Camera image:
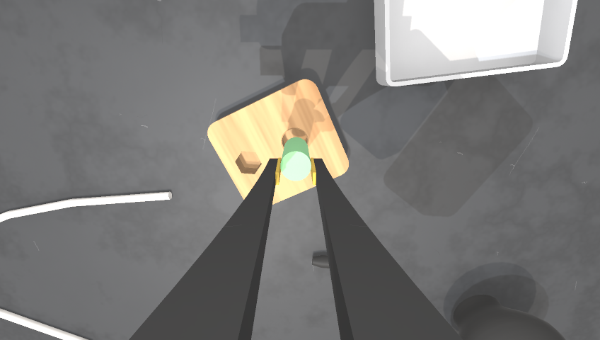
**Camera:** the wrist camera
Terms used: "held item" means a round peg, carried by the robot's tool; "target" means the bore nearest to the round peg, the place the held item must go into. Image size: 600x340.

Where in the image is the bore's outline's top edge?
[294, 128]
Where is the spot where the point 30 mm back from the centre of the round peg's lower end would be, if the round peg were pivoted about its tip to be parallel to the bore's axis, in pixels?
[296, 164]
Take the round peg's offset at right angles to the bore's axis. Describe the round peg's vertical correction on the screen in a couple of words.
Move it up
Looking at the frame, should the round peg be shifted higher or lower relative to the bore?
Higher
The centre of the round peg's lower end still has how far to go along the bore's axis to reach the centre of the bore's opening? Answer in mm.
Unclear from nearly end-on: probably 0 to 16 mm. A look from the side would settle it.
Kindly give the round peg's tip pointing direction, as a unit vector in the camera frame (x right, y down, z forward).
[0.01, -0.28, 0.96]
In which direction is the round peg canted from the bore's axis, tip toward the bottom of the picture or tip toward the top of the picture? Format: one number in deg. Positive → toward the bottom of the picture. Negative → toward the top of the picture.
2.0
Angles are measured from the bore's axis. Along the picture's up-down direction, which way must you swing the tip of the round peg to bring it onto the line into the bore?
Upward
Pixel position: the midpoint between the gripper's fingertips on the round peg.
[295, 162]
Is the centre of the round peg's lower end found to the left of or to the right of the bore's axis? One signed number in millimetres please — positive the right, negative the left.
1
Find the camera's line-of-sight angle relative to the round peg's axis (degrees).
12.6°
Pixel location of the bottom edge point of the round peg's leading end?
[296, 160]
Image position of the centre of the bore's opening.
[294, 141]
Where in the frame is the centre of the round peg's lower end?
[296, 149]
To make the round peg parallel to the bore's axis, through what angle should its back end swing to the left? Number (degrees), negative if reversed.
-0.2
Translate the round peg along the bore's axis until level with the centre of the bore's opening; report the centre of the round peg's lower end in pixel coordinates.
[296, 144]
